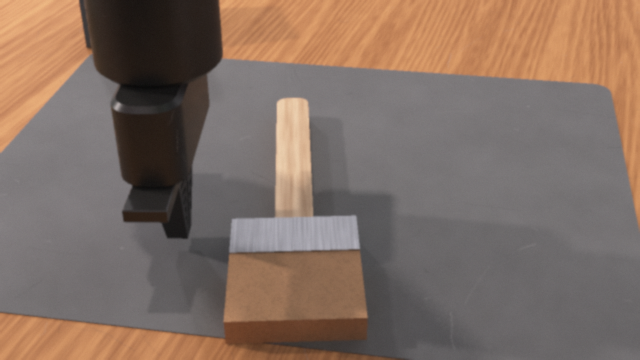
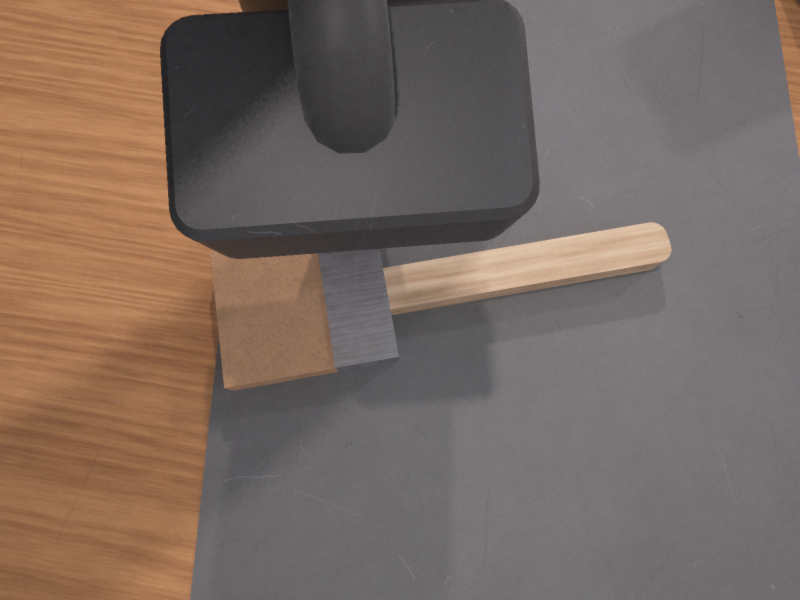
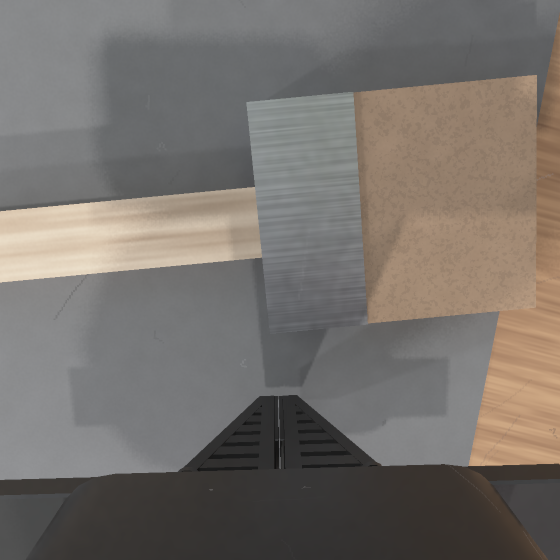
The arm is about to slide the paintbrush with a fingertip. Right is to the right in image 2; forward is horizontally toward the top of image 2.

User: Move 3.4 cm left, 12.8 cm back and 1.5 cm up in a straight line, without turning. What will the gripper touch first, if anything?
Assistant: The paintbrush
